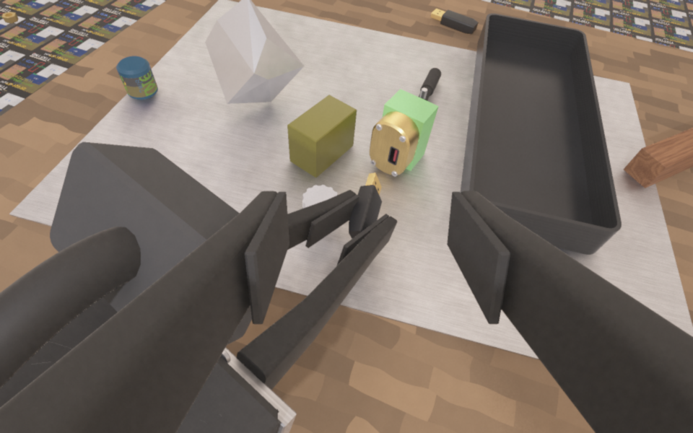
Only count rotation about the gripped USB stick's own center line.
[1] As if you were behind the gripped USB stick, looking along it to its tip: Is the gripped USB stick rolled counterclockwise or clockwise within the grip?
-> counterclockwise
